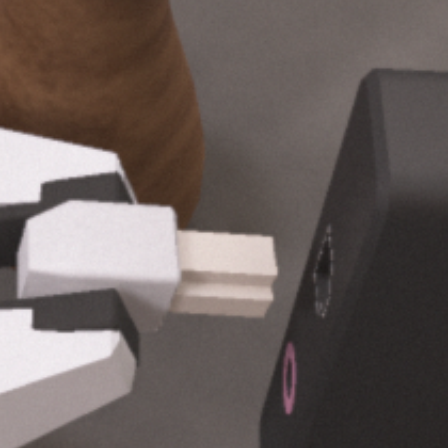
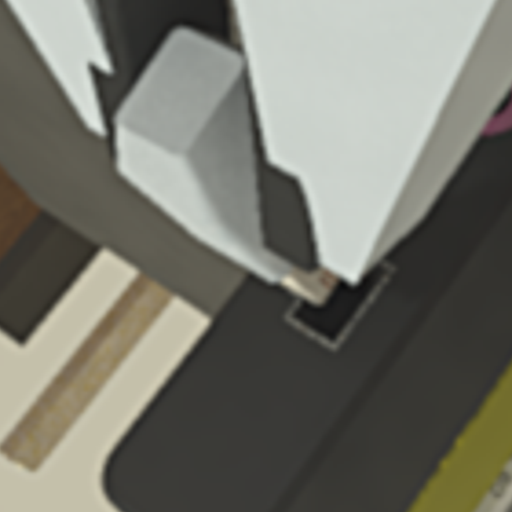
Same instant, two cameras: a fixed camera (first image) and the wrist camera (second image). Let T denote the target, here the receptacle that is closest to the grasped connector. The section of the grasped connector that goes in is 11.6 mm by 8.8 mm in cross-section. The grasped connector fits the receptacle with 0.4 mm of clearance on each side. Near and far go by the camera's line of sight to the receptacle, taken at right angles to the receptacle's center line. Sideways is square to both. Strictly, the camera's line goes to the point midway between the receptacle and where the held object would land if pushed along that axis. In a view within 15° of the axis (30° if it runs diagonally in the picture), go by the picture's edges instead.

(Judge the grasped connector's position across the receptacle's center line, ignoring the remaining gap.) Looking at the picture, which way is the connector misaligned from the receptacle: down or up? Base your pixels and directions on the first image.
Down

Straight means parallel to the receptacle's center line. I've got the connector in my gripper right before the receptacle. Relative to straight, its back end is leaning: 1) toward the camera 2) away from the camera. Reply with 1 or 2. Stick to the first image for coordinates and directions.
1

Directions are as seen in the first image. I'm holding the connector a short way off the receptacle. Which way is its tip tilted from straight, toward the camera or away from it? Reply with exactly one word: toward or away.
away

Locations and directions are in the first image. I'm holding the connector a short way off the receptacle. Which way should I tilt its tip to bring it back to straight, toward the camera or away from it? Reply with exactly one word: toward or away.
toward
